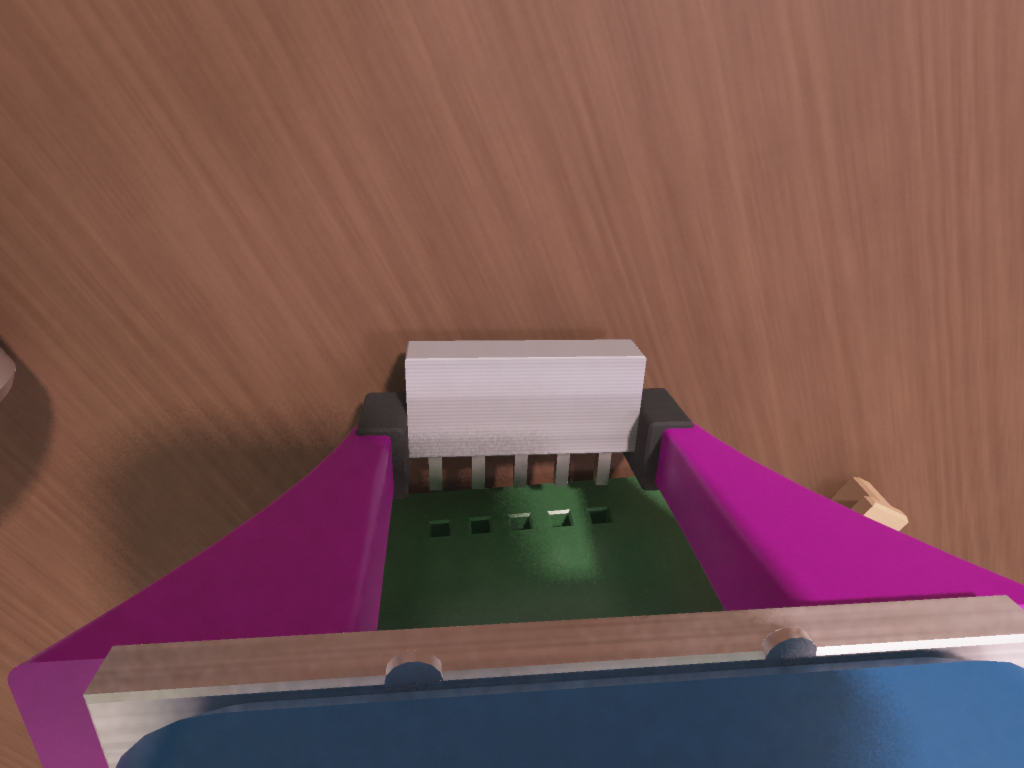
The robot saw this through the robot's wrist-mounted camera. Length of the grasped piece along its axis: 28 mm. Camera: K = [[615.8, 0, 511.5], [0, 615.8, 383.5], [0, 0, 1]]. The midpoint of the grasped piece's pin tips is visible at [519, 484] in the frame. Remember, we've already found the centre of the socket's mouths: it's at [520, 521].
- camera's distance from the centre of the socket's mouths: 12.5 cm
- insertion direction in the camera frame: [0.01, 0.86, 0.51]
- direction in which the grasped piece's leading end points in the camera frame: [-0.03, 0.91, 0.40]
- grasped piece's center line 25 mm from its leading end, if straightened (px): [518, 371]
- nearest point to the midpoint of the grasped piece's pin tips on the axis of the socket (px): [520, 488]
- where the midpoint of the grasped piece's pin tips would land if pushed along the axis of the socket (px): [519, 517]

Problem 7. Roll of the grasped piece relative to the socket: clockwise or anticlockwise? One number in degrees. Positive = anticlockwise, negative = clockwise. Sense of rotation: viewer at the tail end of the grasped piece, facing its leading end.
0

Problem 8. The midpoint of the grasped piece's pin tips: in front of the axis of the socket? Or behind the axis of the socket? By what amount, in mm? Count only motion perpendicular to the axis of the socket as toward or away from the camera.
behind, 1 mm

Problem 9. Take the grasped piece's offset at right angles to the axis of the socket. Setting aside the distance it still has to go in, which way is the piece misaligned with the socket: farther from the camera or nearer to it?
Farther

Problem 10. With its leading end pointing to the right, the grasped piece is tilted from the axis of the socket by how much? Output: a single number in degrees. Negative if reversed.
-2

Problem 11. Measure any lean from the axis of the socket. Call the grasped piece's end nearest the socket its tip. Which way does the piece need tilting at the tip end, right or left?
Right

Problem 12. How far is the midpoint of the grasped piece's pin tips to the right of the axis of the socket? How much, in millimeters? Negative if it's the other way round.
0

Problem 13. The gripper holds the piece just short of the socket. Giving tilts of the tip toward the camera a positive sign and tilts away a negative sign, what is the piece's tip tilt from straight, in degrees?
+7°
